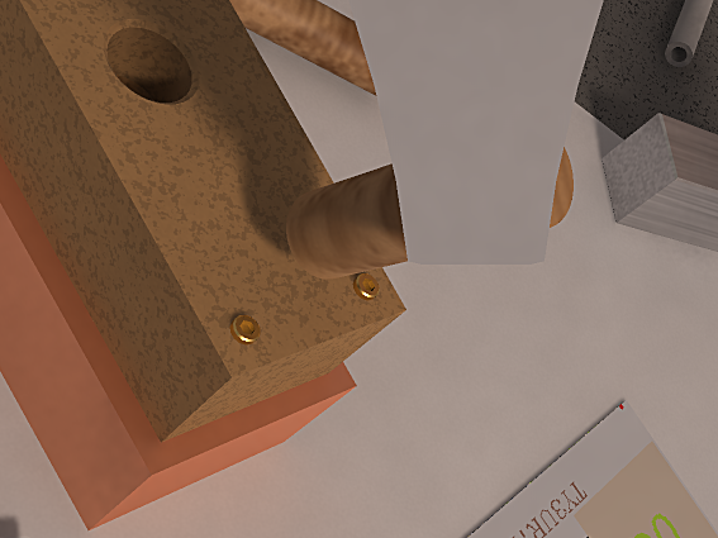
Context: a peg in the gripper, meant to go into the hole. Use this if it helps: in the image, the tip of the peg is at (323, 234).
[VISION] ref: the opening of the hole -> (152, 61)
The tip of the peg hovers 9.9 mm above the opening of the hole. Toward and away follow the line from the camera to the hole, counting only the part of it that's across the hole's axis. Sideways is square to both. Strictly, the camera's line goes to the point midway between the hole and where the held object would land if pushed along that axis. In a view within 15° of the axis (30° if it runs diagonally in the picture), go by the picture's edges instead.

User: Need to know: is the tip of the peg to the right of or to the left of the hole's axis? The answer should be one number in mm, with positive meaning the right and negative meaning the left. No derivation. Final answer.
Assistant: 33.3
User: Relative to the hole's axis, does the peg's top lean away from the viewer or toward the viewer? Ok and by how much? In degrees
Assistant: Toward, 12°
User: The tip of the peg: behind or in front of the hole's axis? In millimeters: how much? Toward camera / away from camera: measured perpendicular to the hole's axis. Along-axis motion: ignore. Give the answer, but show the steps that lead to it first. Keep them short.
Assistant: Tip at (323, 234), hole at (152, 61)
Gap along the axis ≈ 9.9 mm
Pushed straight in, it lands at (290, 267)
Its miss has a component of 72.3 px toward the viewer
Scale that way ≈ 4.96 px/mm
Offset = 72.3 / 4.96 = 14.6 mm
Answer: In front, 14.6 mm
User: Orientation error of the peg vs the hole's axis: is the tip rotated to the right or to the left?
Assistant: Left
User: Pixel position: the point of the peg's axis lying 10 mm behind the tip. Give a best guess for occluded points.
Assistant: (367, 222)
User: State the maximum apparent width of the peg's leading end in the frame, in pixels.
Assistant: 91 px
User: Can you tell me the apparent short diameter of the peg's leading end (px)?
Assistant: 70 px
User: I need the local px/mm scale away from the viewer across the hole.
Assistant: 4.9
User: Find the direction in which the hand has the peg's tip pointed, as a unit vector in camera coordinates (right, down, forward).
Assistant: [-0.69, 0.06, 0.72]
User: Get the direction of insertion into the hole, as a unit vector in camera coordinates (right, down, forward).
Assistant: [-0.59, 0.38, 0.72]
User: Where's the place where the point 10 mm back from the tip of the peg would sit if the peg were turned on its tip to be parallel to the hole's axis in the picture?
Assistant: (360, 198)
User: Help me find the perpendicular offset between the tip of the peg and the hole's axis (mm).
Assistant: 36.4 mm
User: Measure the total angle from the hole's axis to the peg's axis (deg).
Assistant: 19°
